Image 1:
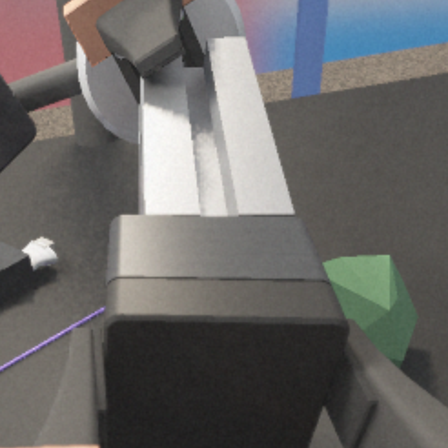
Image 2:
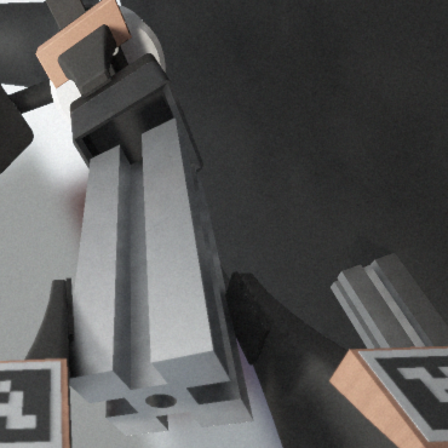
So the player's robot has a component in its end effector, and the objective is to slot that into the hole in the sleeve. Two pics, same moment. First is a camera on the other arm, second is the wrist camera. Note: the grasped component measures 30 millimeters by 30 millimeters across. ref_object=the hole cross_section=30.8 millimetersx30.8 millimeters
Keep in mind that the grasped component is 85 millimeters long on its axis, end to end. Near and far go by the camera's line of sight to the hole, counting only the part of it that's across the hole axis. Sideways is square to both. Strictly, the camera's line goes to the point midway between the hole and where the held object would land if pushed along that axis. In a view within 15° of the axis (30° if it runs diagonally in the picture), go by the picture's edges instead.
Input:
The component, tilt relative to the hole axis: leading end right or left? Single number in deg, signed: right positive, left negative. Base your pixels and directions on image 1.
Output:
-1
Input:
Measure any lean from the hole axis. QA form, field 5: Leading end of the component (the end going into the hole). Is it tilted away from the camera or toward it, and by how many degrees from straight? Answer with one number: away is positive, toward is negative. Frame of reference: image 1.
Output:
8°
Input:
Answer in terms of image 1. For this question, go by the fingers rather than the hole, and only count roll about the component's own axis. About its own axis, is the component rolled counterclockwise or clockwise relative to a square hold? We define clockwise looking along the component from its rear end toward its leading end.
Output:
counterclockwise
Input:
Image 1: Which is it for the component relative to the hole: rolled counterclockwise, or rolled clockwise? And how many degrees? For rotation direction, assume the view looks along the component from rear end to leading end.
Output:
0 deg
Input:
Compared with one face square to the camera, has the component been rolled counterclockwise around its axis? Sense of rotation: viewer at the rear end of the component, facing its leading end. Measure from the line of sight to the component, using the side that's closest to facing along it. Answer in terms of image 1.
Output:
yes
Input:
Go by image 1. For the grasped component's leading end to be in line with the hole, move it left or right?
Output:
left
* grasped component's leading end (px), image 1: [210, 270]
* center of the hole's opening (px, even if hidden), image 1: [198, 297]
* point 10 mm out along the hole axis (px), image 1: [194, 270]
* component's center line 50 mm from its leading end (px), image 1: [195, 149]
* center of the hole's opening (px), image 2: [139, 153]
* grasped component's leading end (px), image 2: [148, 175]
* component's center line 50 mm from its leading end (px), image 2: [154, 279]
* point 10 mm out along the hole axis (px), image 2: [144, 166]
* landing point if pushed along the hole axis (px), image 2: [143, 161]
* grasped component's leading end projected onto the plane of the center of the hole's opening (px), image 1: [214, 297]
